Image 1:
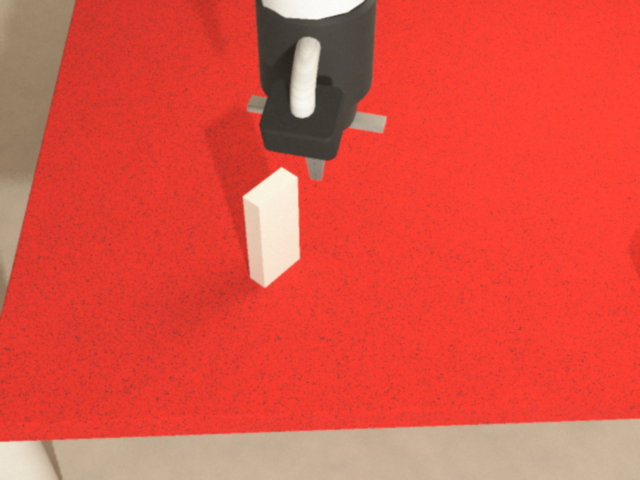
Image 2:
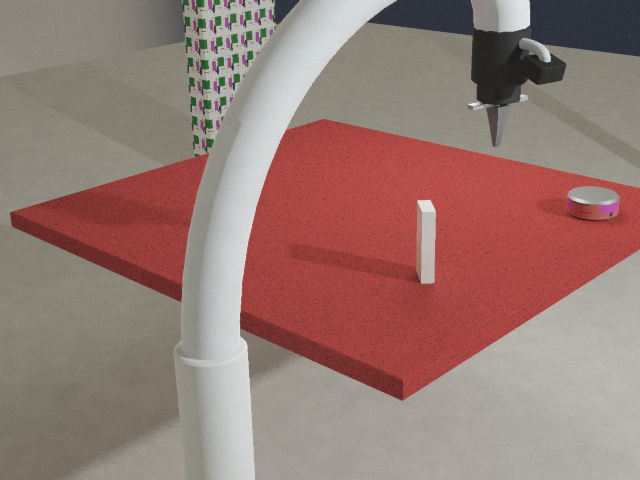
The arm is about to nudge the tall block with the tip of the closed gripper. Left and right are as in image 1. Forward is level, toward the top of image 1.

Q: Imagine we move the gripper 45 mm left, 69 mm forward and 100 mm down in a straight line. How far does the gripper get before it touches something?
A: About 122 mm
